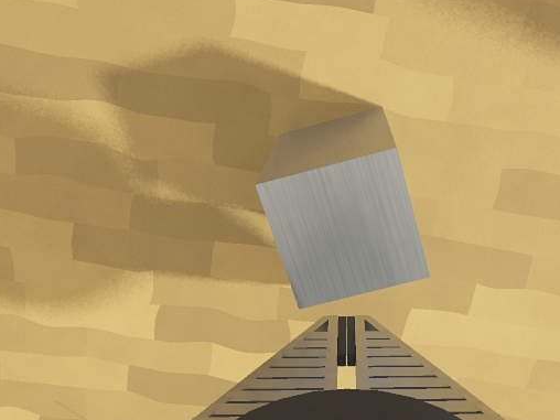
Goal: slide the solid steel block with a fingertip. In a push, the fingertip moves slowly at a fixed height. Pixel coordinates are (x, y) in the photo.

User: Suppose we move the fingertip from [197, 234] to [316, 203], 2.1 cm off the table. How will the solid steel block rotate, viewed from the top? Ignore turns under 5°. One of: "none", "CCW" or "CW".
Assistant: none

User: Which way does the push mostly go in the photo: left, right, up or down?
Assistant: right
